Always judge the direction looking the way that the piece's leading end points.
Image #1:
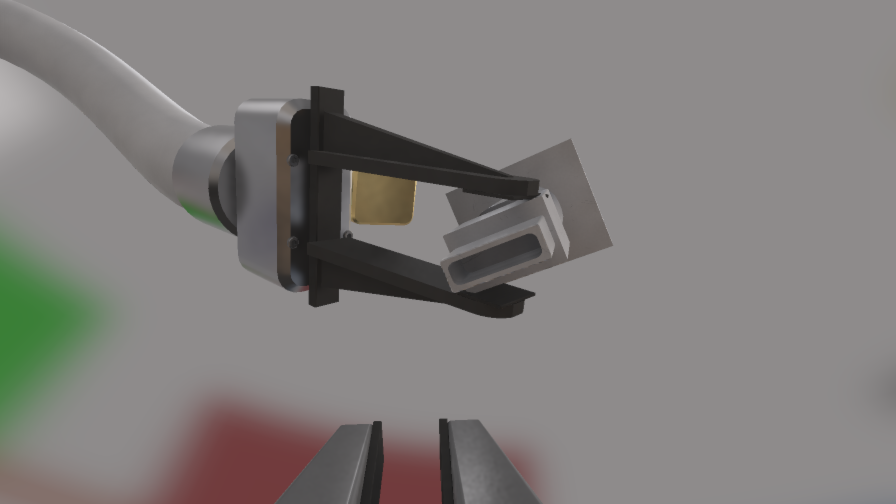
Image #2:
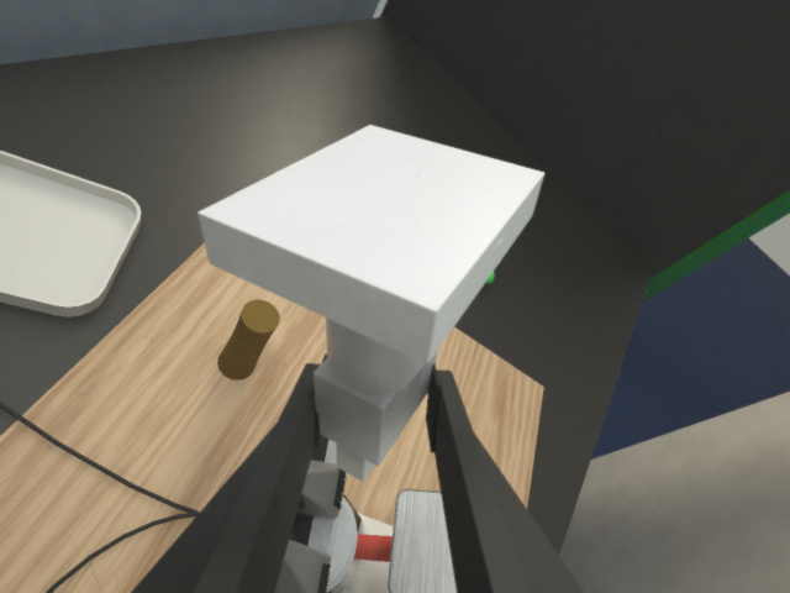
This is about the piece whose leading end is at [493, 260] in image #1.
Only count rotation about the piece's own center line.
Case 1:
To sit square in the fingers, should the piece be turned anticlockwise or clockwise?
anticlockwise
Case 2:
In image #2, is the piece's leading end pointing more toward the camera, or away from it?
away
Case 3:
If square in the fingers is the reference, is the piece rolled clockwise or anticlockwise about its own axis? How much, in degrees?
clockwise, 29 degrees
